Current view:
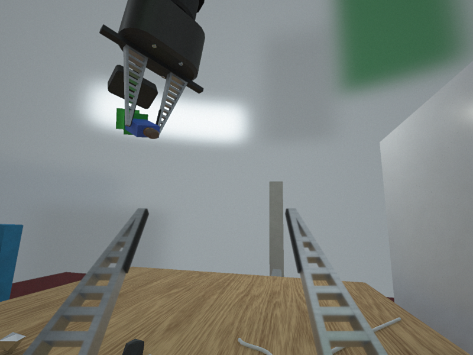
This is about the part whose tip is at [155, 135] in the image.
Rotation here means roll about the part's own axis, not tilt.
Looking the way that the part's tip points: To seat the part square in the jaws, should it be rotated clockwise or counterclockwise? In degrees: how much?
18.7° counterclockwise

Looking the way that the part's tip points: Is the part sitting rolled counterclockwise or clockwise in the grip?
clockwise

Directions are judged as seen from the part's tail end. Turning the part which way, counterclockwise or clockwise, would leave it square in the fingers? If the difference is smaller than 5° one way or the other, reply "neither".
counterclockwise
